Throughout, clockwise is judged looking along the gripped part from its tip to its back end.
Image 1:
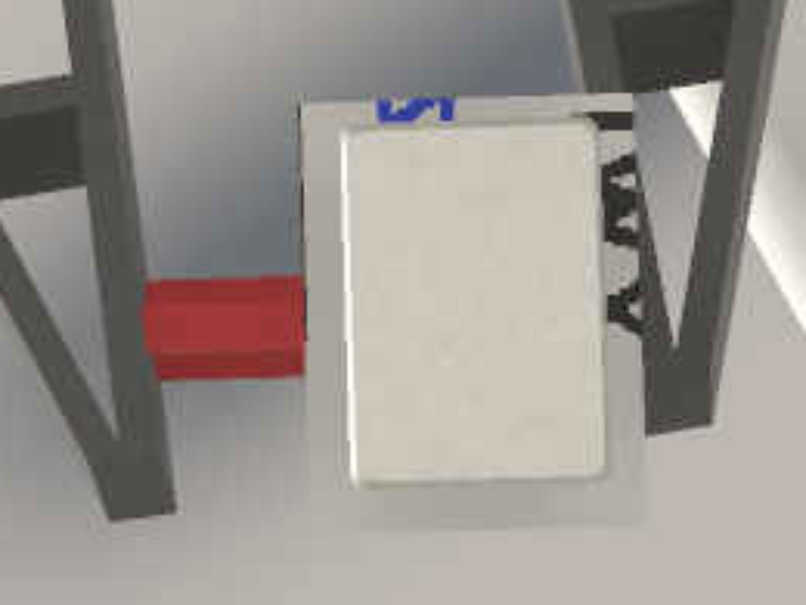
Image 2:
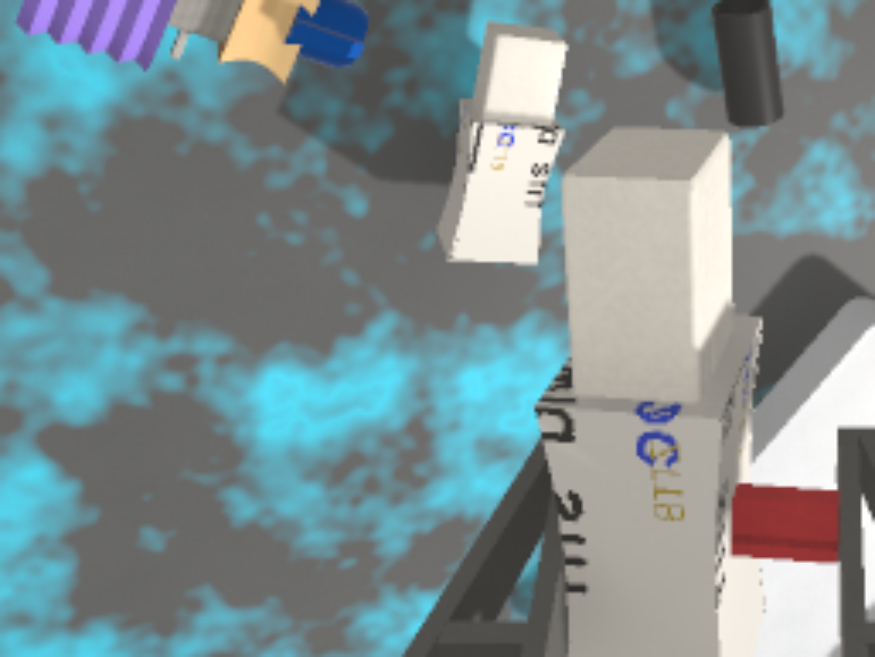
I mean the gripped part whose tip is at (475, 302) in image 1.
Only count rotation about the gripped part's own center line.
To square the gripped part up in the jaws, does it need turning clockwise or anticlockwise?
anticlockwise
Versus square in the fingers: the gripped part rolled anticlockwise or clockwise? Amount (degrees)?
8° clockwise
